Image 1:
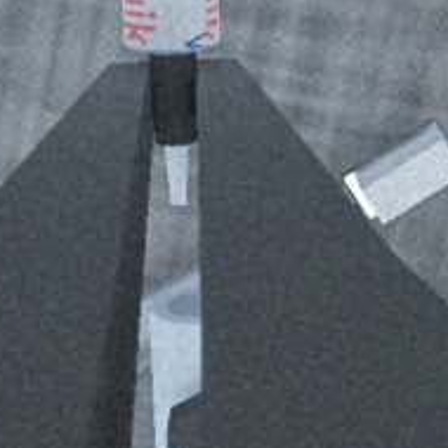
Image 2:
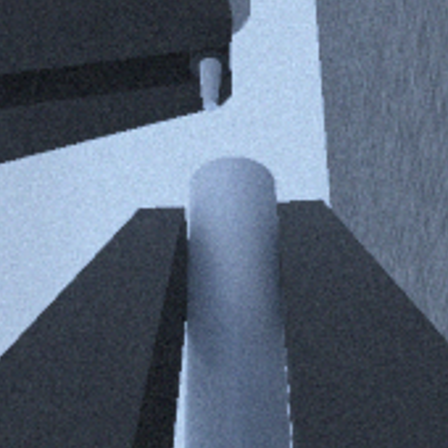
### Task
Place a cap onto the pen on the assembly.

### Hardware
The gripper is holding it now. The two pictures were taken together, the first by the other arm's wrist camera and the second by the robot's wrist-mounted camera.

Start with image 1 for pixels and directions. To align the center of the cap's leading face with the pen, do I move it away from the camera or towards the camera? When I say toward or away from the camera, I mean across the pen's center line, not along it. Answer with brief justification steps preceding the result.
Image 1: leading end at (189, 304), pen at (178, 202)
Image 2: leading end at (232, 184), pen at (210, 106)
Let g be the gap along the axis, d the offset away from image 1's camera, and s the offset to the right in image 1
s ≈ 0.8 mm
In image 1 it looks 12.7 mm out along the axis: 0.94 g - 0.34 d = 12.7
In image 2 it looks 2.7 mm across the axis (right is positive): 1.0 d + 0.02 s = 2.7
Solving: g = 14.5 mm, d = 2.7 mm
So: towards

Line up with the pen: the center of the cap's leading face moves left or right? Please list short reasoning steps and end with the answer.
Leading end at (189, 304), pen at (178, 202)
Gap along the axis ≈ 14.5 mm
Pushed straight on, it lands at (185, 195)
Its miss has a component of 6.6 px right
Scale that way ≈ 7.94 px/mm
Offset = 6.6 / 7.94 = 0.8 mm
So: left
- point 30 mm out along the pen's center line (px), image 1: (188, 430)
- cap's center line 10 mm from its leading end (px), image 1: (192, 378)
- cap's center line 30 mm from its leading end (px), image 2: (236, 407)
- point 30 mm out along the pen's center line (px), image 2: (209, 293)
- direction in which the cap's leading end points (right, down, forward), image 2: [-0.02, -0.67, 0.74]
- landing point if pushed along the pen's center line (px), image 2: (230, 102)
